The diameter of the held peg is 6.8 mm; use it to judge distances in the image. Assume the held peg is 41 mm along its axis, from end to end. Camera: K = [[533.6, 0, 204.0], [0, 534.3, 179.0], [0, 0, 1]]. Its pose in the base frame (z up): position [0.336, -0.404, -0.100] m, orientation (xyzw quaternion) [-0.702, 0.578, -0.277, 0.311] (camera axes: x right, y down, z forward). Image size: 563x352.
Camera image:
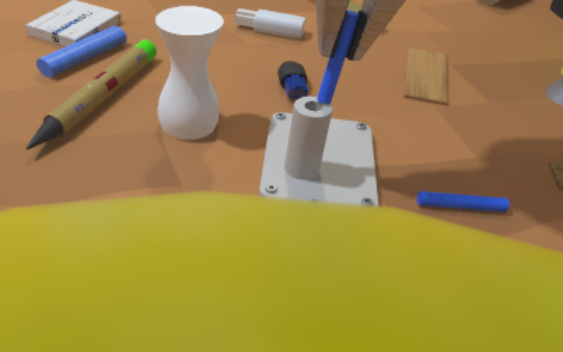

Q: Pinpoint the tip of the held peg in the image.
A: (323, 100)

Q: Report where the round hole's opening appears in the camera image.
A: (313, 106)

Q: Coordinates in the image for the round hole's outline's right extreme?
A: (322, 107)

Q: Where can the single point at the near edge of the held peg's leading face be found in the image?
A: (323, 103)

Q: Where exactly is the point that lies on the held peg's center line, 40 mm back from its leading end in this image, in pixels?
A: (350, 14)

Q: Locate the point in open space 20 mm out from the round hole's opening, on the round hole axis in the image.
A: (321, 67)

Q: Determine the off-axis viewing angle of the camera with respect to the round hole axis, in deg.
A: 58°

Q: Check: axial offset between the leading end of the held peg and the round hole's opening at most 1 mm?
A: Yes

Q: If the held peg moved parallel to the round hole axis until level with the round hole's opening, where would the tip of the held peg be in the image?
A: (323, 102)

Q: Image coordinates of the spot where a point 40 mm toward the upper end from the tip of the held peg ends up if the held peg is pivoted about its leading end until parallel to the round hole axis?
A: (340, 18)

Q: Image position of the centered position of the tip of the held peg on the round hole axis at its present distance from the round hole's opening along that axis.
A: (313, 104)

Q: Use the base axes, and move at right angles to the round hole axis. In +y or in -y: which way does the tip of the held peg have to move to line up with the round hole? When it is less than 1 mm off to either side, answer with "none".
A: +y

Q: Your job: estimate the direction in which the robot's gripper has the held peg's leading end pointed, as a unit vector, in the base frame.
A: [-0.16, 0.11, -0.98]

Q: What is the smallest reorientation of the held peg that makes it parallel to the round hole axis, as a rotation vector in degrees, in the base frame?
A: [-6, -9, 0]

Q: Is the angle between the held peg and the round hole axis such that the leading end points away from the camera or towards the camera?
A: Towards

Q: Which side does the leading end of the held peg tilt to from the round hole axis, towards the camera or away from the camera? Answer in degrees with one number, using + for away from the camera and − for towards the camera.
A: -10

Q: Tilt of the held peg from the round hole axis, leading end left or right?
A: Left

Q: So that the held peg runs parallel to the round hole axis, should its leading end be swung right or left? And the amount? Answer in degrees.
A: Right, 5°

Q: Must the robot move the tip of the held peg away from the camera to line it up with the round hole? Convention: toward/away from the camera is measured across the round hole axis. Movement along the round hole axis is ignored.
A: No

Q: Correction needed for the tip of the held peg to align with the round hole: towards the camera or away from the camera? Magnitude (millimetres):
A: Towards, 4.9 mm
